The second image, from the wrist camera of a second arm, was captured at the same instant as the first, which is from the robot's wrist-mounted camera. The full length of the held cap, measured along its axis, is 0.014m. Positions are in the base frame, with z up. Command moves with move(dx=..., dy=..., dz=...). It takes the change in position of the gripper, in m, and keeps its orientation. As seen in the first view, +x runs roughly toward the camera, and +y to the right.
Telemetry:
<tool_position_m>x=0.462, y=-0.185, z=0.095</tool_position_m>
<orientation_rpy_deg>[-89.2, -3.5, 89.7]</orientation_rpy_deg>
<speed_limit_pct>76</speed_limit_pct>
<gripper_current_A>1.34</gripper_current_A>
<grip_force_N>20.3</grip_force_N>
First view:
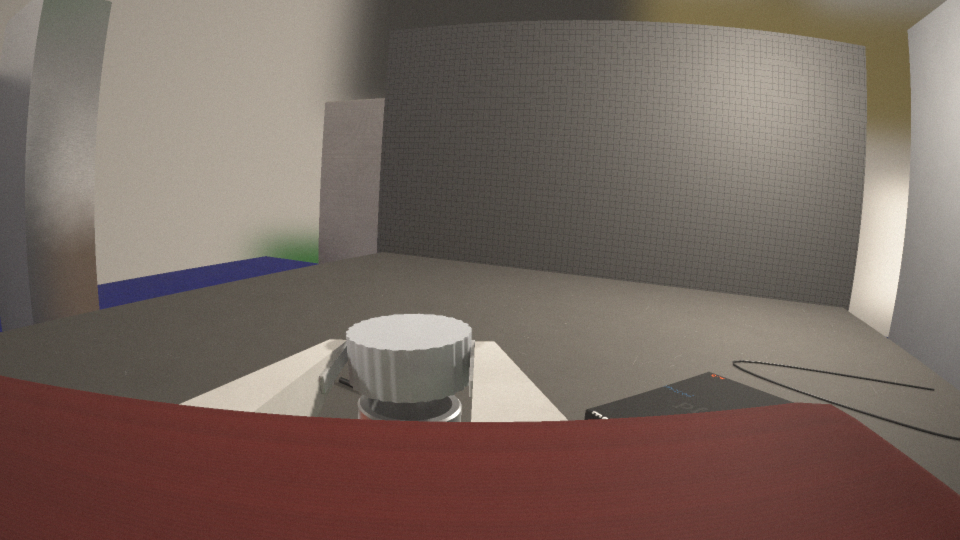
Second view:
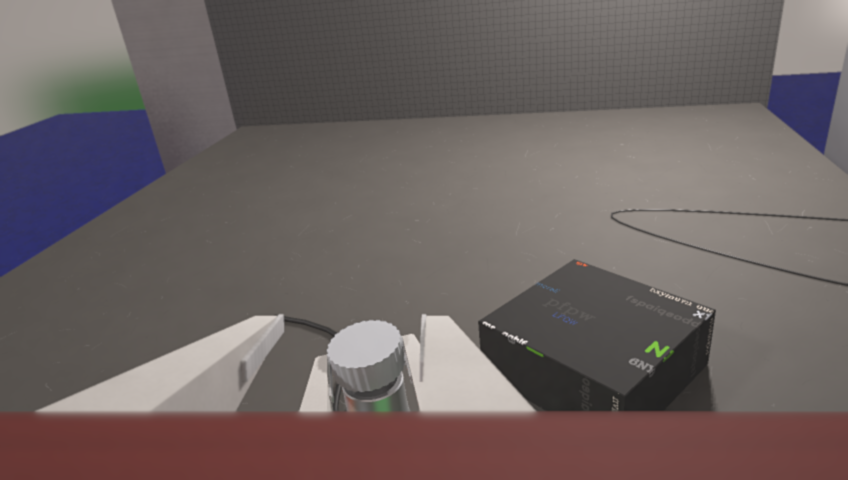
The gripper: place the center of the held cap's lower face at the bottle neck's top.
move(dx=0.002, dy=0.000, dz=-0.007)
